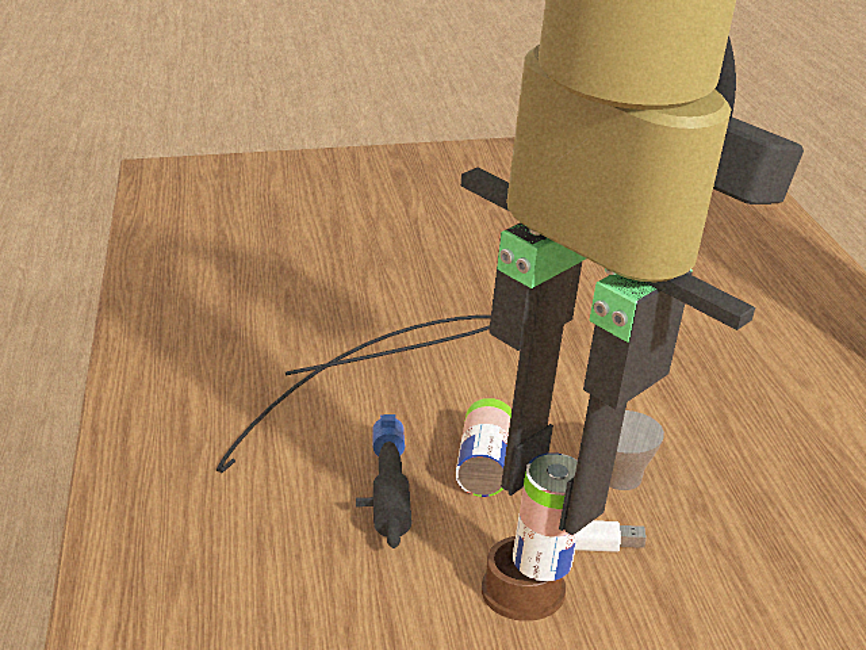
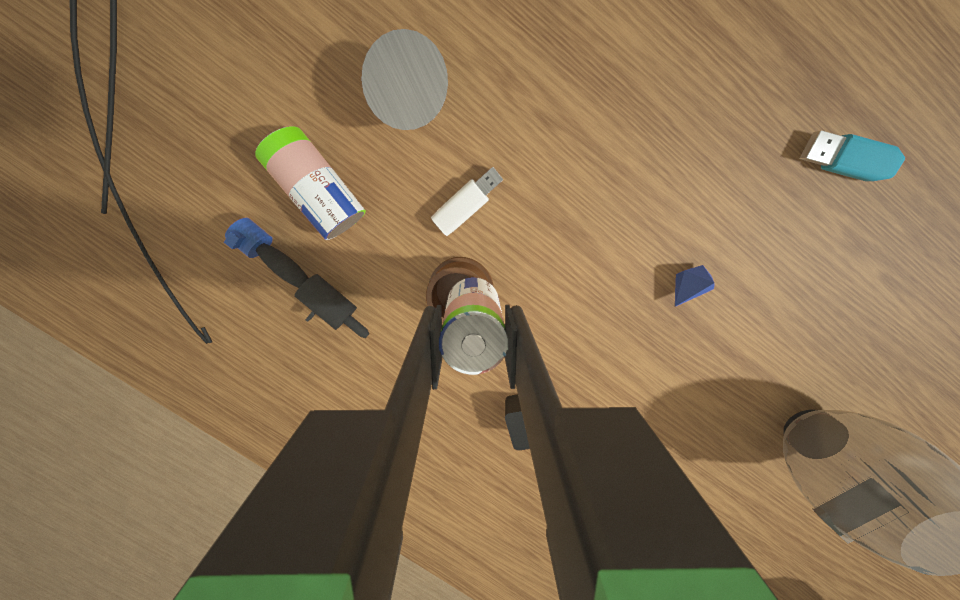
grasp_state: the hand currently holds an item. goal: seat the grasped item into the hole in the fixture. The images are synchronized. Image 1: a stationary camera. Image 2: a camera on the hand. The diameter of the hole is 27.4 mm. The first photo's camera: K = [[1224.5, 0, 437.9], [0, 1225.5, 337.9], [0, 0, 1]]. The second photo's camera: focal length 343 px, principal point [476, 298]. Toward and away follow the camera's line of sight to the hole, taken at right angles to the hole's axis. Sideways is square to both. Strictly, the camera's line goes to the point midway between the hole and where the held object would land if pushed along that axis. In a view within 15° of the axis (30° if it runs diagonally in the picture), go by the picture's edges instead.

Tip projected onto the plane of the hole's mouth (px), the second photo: [474, 298]
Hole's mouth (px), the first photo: [525, 559]
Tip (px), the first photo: [542, 559]
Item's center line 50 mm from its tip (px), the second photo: [473, 344]
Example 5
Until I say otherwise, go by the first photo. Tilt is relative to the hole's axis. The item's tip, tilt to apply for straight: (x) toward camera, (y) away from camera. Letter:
x
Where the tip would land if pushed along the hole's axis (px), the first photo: [541, 569]
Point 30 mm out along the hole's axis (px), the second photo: [446, 318]
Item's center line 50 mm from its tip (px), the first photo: [557, 472]
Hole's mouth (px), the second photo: [456, 298]
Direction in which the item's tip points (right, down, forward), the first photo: [-0.08, 0.81, 0.58]
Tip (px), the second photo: [473, 302]
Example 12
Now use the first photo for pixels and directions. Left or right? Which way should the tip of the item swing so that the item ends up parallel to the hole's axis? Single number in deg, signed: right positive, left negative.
+5
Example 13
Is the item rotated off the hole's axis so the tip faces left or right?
Left
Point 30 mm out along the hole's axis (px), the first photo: [527, 505]
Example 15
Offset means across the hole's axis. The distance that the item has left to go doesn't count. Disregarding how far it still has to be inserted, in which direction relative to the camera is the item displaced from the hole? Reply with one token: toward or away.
toward
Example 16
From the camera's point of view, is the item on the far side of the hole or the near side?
The near side
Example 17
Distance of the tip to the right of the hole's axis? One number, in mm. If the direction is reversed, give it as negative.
+8
